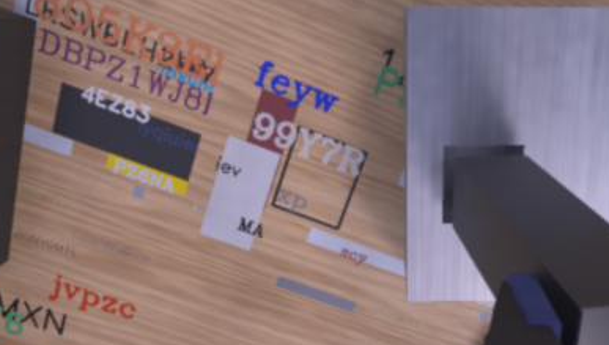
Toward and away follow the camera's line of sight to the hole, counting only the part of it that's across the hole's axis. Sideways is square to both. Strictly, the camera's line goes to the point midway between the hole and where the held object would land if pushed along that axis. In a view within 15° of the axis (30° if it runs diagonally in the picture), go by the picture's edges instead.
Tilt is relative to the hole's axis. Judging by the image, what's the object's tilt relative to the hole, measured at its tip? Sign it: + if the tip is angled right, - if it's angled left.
-4°

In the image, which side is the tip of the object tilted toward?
Left

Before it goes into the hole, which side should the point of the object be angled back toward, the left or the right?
It should be angled back toward the right.

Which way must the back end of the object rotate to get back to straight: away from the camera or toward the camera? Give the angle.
Toward the camera, 8°

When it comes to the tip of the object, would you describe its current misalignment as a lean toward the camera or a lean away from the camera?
Toward

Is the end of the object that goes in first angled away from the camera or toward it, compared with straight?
toward
